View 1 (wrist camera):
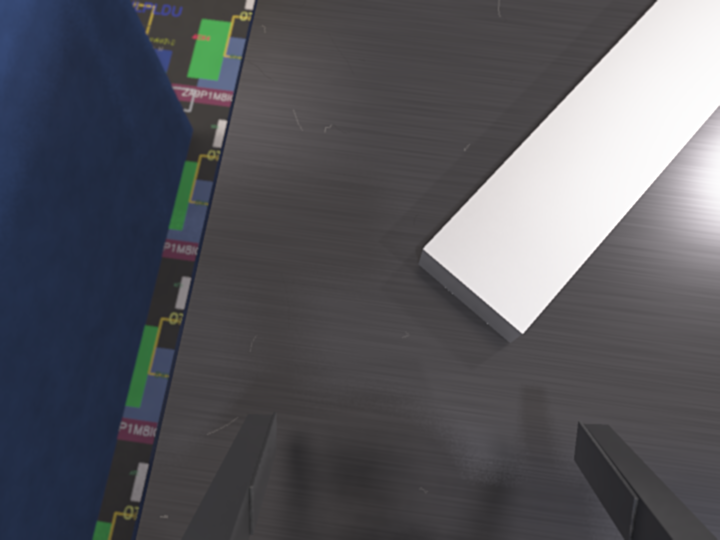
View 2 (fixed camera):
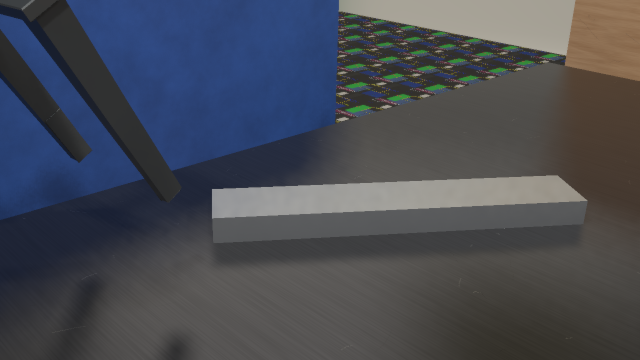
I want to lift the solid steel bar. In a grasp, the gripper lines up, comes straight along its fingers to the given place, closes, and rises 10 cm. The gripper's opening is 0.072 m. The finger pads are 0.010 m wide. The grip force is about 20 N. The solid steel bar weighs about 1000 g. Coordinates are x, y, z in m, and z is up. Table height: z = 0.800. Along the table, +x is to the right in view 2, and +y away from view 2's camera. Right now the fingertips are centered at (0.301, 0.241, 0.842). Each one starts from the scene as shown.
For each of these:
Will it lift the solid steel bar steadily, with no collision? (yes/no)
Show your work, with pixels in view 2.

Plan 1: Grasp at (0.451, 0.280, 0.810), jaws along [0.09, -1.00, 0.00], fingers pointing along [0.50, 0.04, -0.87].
Open fingertips: (387, 179) and (409, 231)
Their height above the table: 0.010 m
Way in: clear.
The fingers overlap it by 0.010 m from their tips.
Width at the pads: 0.039 m
Once gripped, the pads press on it head-on.
Weight: about 1000 g
Center of mass: (398, 206)
The pads can hold that.
Answer: yes

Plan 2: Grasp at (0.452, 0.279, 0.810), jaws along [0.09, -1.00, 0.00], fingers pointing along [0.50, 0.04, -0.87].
Open fingertips: (388, 180) and (411, 233)
Their height above the table: 0.010 m
Way in: clear.
The fingers overlap it by 0.010 m from their tips.
Width at the pads: 0.039 m
Once gripped, the pads press on it head-on.
Weight: about 1000 g
Center of mass: (398, 206)
The pads can hold that.
Answer: yes

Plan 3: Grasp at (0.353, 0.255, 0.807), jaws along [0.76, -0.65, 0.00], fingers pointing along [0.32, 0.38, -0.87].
Open fingertips: (186, 204) and (273, 243)
Their height above the table: 0.007 m
Way in: clear.
The fingers overlap it by 0.012 m from their tips.
They meet a corner or a slope.
That's too steep for friction to hold.
Answer: no

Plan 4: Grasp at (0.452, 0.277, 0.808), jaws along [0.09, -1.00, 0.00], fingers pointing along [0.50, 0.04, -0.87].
Open fingertips: (389, 184) and (412, 237)
Their height above the table: 0.008 m
Way in: clear.
The fingers overlap it by 0.011 m from their tips.
Width at the pads: 0.039 m
Once gripped, the pads press on it head-on.
Weight: about 1000 g
Center of mass: (398, 206)
The pads can hold that.
Answer: yes

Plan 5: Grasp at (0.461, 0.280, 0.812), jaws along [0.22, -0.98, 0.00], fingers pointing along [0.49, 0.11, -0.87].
Open fingertips: (396, 176) and (437, 227)
Their height above the table: 0.012 m
Way in: clear.
The fingers overlap it by 0.007 m from their tips.
Width at the pads: 0.039 m
Once gripped, the pads press on it about 5° from head-on.
Weight: about 1000 g
Center of mass: (398, 206)
The pads can hold that.
Answer: yes
